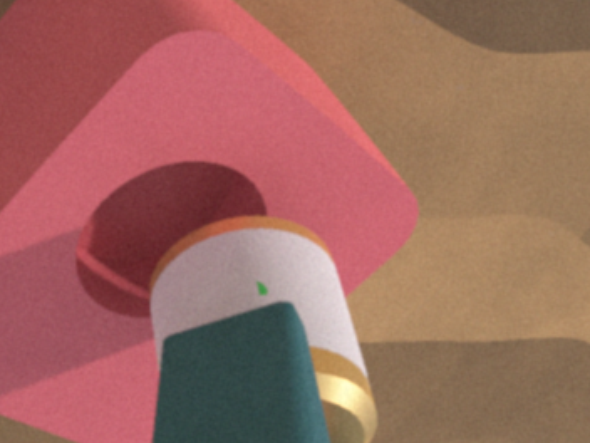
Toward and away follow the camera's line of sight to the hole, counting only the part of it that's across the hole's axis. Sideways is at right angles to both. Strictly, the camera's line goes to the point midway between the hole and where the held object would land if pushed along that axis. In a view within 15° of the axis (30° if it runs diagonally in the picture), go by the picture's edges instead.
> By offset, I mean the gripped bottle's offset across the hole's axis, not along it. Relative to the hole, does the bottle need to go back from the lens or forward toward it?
Forward toward the lens, 5.6 mm.
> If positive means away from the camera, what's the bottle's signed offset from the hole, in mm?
+5.6 mm
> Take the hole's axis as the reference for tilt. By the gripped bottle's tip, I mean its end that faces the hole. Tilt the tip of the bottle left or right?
Left
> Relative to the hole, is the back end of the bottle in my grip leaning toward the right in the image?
No
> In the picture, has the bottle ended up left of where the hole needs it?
No
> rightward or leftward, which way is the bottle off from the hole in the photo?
rightward
